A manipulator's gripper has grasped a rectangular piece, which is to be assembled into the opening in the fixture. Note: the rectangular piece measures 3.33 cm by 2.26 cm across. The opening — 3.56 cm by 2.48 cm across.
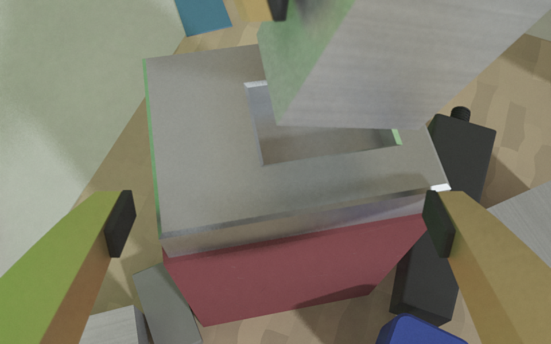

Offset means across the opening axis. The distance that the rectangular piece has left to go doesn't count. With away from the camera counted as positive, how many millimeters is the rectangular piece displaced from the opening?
-8.9 mm
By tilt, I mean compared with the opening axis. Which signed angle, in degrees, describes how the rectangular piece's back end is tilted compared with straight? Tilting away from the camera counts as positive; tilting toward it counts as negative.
+7°
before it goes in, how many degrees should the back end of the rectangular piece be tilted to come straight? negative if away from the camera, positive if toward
+7°
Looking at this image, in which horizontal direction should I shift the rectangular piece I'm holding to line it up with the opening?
To the left.
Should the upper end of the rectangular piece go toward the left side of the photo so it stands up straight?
Yes
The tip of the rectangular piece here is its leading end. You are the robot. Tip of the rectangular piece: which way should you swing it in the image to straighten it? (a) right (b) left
a
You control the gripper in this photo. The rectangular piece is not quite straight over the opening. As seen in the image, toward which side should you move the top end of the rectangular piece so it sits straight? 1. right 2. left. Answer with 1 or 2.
2
